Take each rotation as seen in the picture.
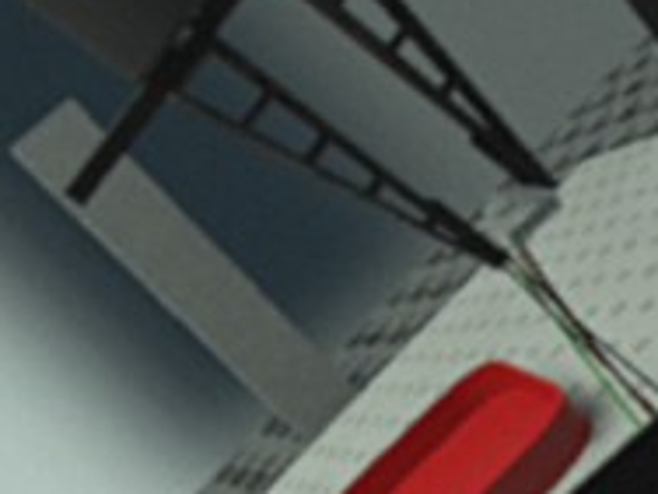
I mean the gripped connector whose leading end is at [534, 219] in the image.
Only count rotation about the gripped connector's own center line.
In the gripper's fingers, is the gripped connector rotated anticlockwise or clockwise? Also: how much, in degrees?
Clockwise, 11.0°

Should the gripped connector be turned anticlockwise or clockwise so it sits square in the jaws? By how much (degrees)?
Anticlockwise, 11.0°

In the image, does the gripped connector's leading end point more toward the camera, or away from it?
Toward
